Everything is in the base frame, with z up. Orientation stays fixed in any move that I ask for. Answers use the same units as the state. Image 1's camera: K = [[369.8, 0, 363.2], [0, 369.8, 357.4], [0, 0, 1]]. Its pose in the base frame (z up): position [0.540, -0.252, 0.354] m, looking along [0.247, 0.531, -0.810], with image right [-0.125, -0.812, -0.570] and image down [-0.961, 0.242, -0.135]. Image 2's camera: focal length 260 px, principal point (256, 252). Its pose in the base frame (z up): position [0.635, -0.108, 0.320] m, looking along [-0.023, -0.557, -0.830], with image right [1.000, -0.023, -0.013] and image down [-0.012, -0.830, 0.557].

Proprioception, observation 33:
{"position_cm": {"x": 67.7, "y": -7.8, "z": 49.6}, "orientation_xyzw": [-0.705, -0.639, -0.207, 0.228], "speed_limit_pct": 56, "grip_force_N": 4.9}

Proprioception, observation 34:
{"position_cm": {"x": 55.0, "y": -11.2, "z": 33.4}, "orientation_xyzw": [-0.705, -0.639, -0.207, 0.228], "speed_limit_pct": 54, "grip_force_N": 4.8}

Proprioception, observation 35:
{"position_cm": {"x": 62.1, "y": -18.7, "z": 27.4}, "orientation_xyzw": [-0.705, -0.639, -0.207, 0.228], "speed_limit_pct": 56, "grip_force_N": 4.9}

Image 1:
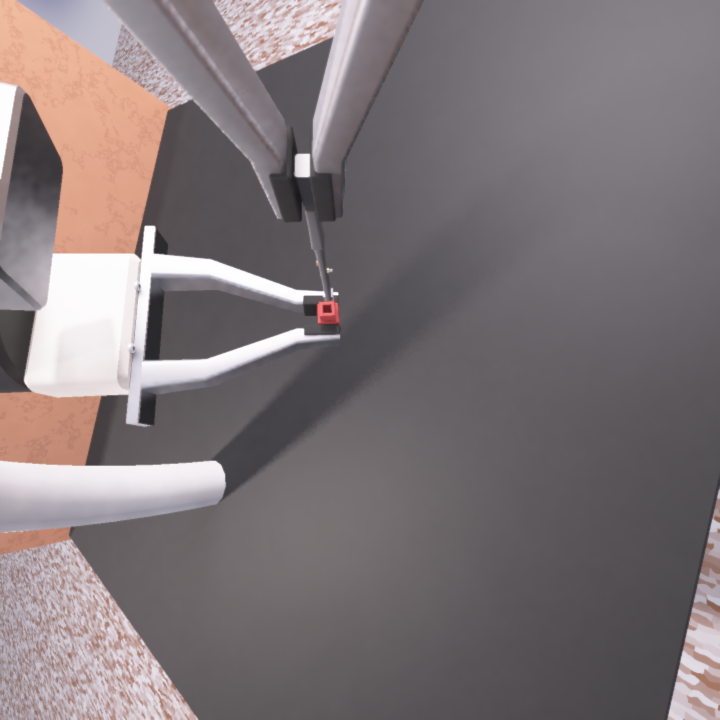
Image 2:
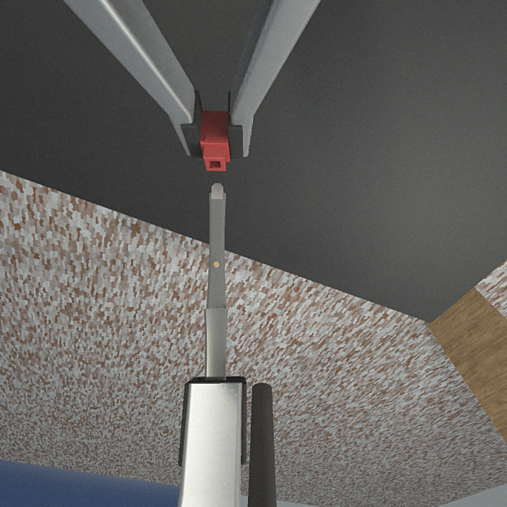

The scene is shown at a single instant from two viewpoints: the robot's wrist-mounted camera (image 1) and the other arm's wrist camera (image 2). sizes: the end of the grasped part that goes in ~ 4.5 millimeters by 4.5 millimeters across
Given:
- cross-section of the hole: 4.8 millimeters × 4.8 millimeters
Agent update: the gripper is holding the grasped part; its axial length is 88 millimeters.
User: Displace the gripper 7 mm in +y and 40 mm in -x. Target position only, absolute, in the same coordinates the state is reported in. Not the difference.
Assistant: {"x": 58.1, "y": -18.0, "z": 27.4}
